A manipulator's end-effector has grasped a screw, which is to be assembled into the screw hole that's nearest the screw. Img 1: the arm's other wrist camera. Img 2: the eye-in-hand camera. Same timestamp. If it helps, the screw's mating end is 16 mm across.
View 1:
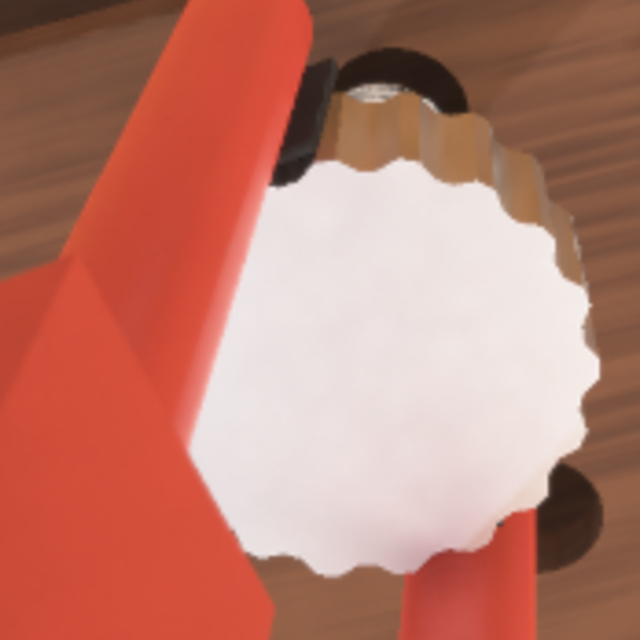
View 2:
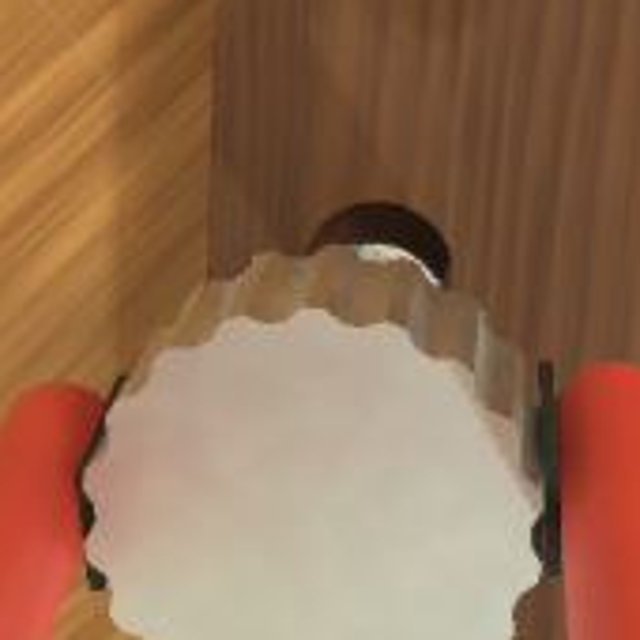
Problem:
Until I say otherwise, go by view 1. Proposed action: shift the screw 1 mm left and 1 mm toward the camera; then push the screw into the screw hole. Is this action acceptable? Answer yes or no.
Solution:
No. That move goes the wrong way. Tilt the screw's tail end 2.9° left and 4.5° away from the camera, pivoting on its tip. Shift the screw 1 mm right and 1 mm toward the camera. Then slide it straight in.
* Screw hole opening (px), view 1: (394, 115)
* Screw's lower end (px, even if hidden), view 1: (380, 147)
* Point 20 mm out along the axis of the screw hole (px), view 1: (378, 211)
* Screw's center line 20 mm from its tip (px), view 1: (375, 237)
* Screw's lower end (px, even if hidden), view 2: (373, 307)
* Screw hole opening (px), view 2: (378, 269)
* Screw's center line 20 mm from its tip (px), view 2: (348, 394)
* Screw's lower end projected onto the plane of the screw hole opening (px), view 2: (377, 278)
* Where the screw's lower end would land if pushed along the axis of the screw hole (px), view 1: (385, 118)
